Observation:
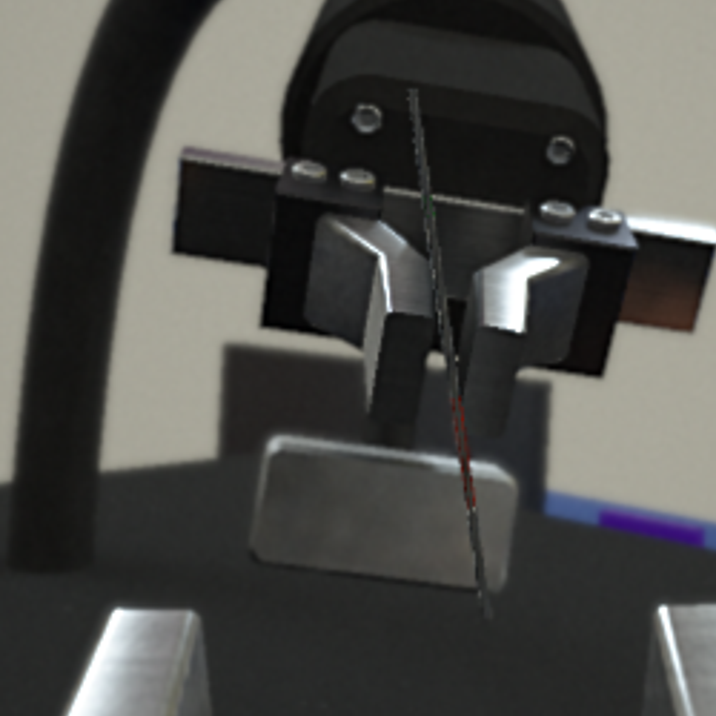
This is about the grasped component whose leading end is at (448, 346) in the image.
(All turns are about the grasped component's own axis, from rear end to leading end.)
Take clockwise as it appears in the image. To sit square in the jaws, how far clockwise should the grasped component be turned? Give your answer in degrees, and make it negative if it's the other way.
+16
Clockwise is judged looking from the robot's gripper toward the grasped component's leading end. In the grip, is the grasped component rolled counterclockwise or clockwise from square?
Clockwise
